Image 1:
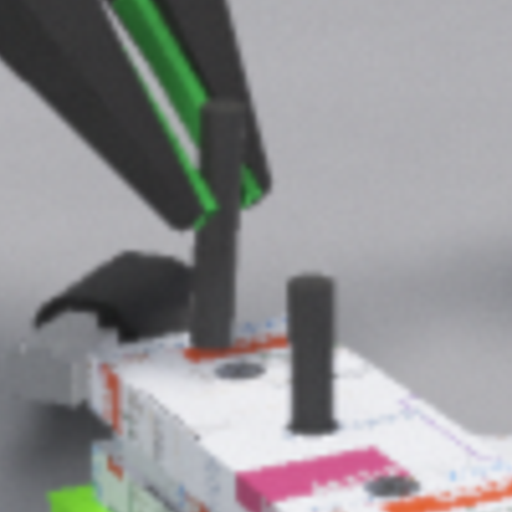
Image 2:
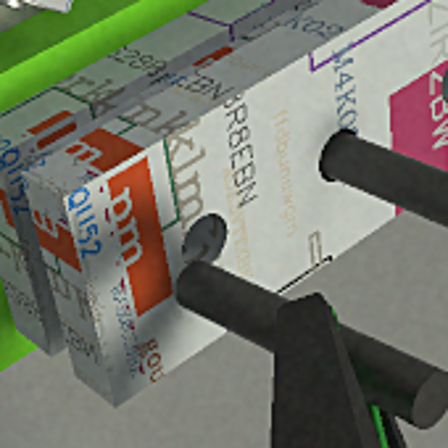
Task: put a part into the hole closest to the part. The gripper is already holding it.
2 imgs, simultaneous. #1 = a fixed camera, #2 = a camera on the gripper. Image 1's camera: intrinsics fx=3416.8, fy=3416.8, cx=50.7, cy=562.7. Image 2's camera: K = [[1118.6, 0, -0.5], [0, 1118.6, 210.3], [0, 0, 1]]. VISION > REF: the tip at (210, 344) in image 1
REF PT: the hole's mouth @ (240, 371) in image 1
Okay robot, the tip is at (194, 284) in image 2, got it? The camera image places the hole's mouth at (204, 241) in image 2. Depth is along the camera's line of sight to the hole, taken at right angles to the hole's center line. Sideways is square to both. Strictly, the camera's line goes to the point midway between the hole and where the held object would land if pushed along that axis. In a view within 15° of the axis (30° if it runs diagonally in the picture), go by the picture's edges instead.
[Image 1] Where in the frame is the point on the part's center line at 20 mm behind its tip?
(218, 192)
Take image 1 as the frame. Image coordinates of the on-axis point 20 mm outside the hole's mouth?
(236, 219)
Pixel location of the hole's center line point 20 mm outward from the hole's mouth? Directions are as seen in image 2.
(342, 317)
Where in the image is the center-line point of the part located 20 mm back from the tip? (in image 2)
(336, 353)
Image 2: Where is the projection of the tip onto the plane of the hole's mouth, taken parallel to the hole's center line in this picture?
(178, 274)
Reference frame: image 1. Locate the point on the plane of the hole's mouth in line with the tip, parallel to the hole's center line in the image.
(211, 363)
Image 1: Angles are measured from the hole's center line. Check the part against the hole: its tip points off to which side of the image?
Left
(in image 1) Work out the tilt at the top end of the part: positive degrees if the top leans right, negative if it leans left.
+5°
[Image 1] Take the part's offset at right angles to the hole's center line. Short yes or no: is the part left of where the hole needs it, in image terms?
Yes
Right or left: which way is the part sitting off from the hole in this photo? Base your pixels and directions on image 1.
left
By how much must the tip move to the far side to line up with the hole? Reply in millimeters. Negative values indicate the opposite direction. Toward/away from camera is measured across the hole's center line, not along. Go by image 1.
-3.2
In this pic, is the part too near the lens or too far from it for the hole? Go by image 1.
Too far
